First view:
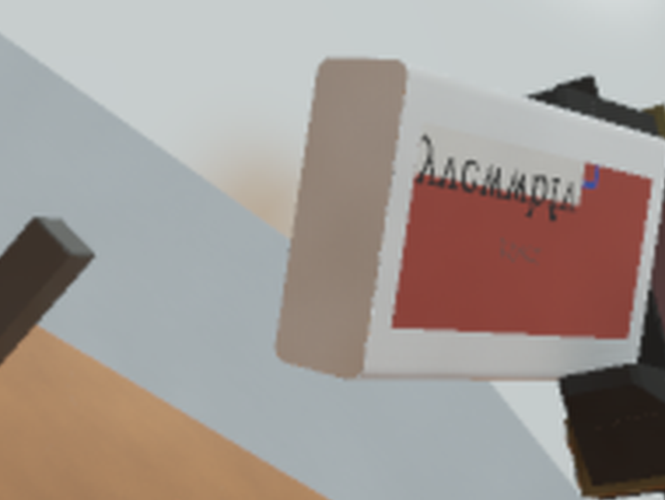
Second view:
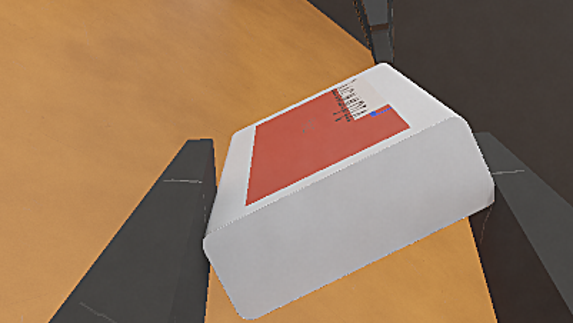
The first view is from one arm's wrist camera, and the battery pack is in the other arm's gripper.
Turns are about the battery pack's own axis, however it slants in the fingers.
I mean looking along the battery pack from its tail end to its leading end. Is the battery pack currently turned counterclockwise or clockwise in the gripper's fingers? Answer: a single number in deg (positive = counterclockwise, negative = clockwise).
+25

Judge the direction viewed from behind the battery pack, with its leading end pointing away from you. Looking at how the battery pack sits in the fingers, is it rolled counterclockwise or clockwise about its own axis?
counterclockwise
